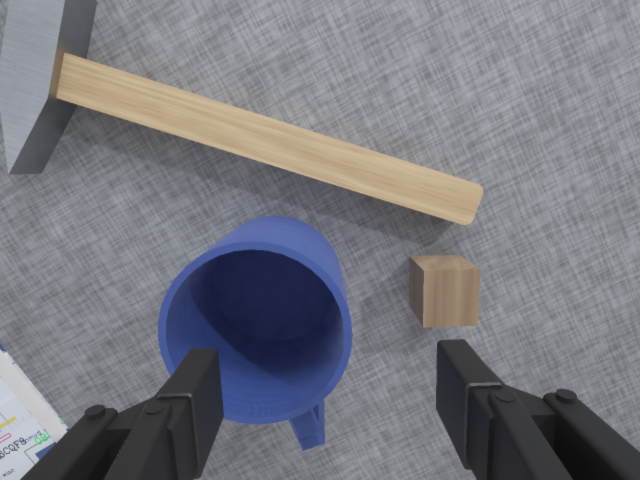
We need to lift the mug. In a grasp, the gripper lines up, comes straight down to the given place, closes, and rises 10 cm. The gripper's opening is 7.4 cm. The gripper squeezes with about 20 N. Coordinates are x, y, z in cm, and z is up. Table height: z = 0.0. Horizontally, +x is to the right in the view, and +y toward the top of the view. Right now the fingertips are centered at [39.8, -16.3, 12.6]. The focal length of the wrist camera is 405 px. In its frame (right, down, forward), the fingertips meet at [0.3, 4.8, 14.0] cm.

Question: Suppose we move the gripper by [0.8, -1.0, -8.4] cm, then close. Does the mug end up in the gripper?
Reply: Yes.

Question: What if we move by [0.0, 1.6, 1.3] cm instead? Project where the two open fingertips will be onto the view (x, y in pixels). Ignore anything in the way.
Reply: [208, 357] and [451, 349]

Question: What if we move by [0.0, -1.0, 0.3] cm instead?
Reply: [220, 415] and [437, 408]

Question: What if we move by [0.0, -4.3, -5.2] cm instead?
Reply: [250, 407] and [401, 401]

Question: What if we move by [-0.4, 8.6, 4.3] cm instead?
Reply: [131, 104] and [498, 89]

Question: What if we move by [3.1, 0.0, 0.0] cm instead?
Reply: [310, 383] and [525, 375]

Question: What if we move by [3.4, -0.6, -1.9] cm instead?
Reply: [320, 370] and [508, 364]

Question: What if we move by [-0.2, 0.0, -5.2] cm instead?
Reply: [243, 324] and [400, 319]

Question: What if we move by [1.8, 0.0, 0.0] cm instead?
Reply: [273, 383] and [487, 375]
